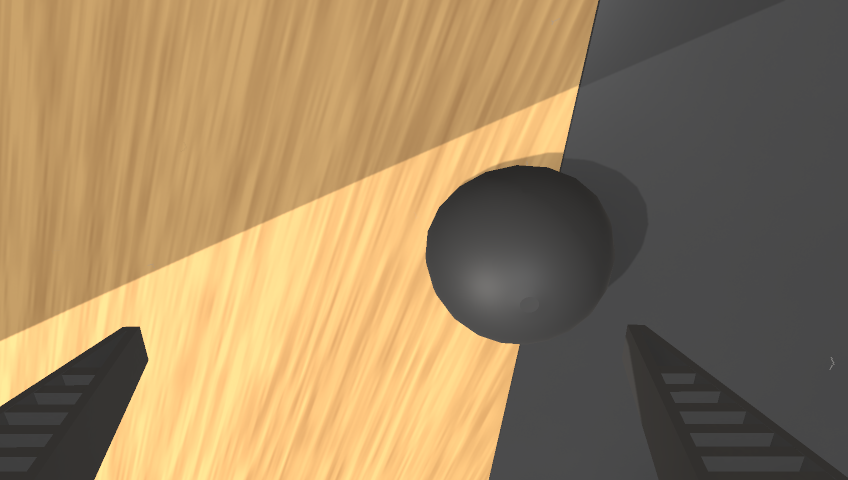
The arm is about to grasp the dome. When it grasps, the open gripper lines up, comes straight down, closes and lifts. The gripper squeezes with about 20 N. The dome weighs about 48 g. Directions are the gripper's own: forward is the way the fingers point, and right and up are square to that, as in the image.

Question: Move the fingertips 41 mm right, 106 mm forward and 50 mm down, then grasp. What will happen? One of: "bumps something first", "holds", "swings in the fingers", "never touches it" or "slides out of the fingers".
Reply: holds
